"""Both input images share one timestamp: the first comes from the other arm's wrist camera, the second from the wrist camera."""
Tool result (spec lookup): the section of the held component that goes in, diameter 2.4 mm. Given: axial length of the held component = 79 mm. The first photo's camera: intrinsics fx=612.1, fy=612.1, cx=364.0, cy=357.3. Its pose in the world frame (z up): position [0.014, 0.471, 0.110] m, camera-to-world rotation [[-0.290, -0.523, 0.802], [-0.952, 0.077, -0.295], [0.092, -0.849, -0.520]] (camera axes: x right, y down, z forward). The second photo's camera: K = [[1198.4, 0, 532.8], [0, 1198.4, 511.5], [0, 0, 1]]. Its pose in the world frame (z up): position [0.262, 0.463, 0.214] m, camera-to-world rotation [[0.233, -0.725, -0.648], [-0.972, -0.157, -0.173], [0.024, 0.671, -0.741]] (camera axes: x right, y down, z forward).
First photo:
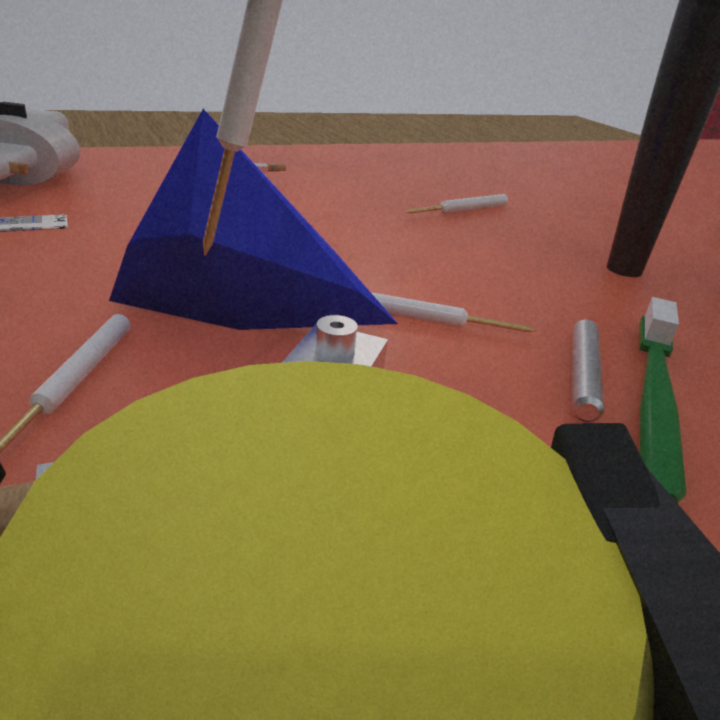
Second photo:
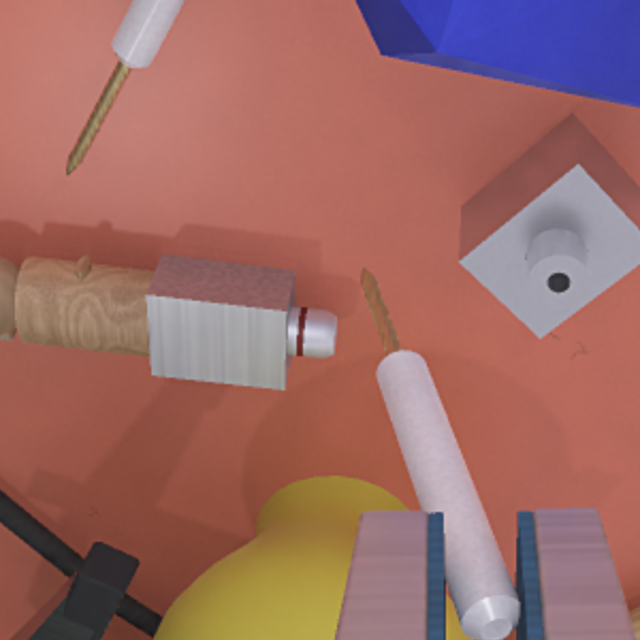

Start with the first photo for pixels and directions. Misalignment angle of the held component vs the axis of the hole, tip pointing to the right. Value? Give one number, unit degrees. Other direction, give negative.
-14
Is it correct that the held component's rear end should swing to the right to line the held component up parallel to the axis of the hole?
No
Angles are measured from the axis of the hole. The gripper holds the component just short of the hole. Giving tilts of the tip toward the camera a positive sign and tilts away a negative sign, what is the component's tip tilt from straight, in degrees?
+6°
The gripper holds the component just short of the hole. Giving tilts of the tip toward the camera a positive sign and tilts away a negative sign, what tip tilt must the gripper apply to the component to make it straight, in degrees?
-6°
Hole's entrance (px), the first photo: [337, 324]
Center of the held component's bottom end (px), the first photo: [204, 255]
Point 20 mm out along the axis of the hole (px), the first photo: [342, 256]
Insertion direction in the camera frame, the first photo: [-0.09, 0.85, 0.52]
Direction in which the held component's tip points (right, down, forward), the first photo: [-0.32, 0.87, 0.38]
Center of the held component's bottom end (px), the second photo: [363, 268]
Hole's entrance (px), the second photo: [558, 282]
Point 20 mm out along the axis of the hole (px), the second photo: [563, 347]
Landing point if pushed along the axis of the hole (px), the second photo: [372, 210]
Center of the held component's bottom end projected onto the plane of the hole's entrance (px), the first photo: [207, 320]
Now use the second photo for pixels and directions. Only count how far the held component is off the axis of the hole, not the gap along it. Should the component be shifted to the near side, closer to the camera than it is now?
No
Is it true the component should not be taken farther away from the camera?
No
